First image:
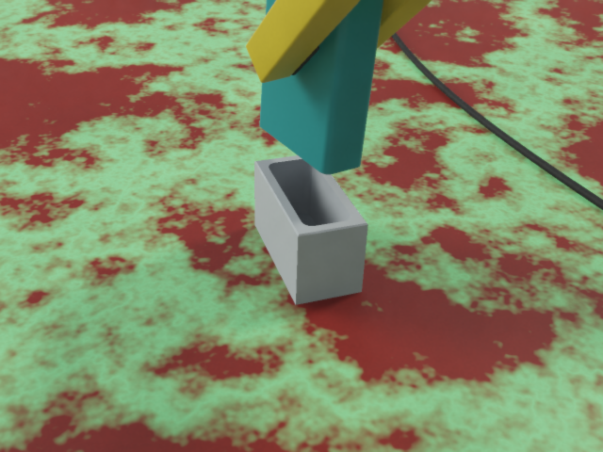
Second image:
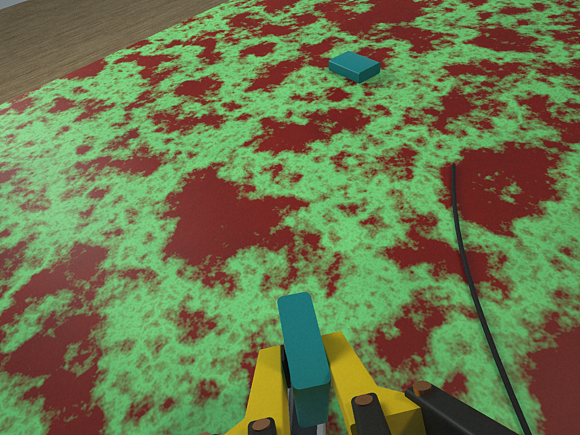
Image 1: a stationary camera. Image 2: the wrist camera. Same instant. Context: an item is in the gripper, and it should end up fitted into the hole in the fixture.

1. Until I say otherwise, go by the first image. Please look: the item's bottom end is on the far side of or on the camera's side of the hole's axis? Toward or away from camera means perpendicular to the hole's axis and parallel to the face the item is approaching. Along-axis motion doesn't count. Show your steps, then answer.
The first image: leading end at [308, 144], hole at [307, 190]
The second image: leading end at [305, 383], hole at [302, 405]
Let g be the gap along the axis, d the offset away from the first image's camera, and s the offset to the right in the first image
s ≈ -0.4 mm
In the first image it looks 12.7 mm out along the axis: 0.86 g + 0.52 d = 12.7
In the second image it looks 4.1 mm across the axis (right is positive): 0.67 d + 0.75 s = 4.1
Solving: g = 10.8 mm, d = 6.6 mm
Final answer: Far side
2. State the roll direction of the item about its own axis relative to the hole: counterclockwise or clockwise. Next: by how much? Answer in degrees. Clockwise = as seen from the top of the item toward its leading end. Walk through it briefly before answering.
Across its leading end, its midline runs from [288, 148] to [326, 139]
Matched to the hole, that would run from [286, 146] to [329, 142]
So it's rolled about 15° counterclockwise
Final answer: 15° counterclockwise
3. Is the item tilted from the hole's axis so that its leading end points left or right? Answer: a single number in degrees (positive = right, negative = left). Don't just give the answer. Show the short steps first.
Leading end at [308, 144]
20 mm back along its center line: [314, 75]
If it were straight, that would be at [310, 76]
The difference has a component of 3.8 px right
At about 3.81 px/mm, that's 3.8 / 3.81 = 1.0 mm
Its top leans asin(1.0 / 20) = 3° that way, so its leading end points left
Final answer: -3
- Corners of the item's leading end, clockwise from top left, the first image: [256, 124], [293, 116], [364, 165], [324, 176]
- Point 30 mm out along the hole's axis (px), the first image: [311, 89]
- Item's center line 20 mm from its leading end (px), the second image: [304, 367]
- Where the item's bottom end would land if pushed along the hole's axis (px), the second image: [307, 391]
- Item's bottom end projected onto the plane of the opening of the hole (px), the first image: [306, 178]
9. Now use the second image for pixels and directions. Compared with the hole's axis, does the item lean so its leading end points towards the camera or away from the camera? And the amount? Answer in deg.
1° away
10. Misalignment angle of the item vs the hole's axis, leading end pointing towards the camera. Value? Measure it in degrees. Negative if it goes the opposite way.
-1
